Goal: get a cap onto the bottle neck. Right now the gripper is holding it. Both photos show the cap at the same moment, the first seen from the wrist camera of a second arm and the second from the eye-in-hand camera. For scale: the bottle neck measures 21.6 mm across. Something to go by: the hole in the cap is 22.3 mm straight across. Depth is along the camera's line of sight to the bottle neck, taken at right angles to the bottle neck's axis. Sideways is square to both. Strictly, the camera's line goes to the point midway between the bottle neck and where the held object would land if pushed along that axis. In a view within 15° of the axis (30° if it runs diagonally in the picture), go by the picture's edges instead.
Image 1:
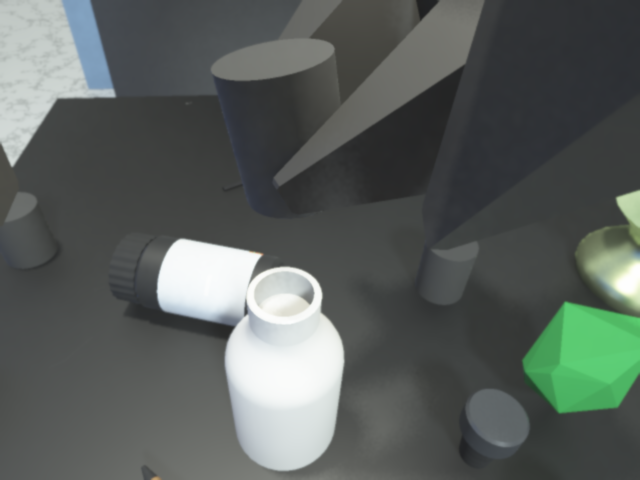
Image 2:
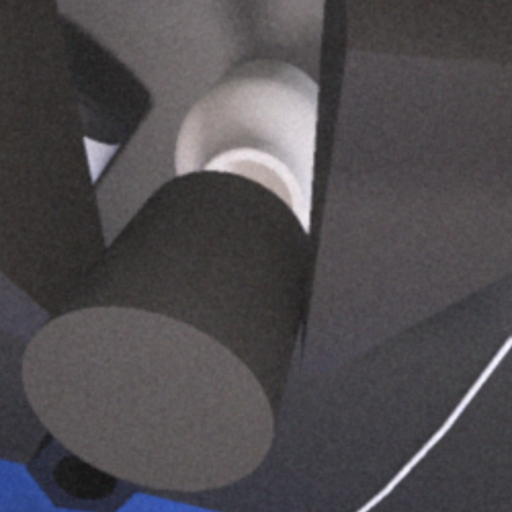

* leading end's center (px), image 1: [298, 189]
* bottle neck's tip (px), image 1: [284, 292]
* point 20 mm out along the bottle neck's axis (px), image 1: [283, 241]
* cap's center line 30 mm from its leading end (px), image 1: [273, 62]
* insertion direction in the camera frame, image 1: [-0.04, 0.75, 0.66]
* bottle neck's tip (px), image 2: [247, 207]
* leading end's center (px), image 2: [225, 256]
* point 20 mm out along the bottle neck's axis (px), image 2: [237, 243]
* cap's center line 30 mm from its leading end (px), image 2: [152, 405]
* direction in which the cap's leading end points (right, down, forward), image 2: [0.11, -0.64, 0.76]
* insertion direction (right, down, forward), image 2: [-0.03, -0.54, 0.84]
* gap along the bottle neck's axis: 35.4 mm
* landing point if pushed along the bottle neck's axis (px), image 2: [247, 186]
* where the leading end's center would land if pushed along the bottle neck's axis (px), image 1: [296, 288]
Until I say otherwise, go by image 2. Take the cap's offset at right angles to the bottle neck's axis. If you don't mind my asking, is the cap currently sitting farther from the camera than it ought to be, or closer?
closer
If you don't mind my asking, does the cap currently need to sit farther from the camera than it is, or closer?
farther
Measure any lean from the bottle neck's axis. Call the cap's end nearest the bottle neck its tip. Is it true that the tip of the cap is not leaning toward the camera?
No
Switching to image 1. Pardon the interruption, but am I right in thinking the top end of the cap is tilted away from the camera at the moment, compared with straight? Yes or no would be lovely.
Yes
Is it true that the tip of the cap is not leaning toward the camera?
No
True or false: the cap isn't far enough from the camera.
False
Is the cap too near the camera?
No
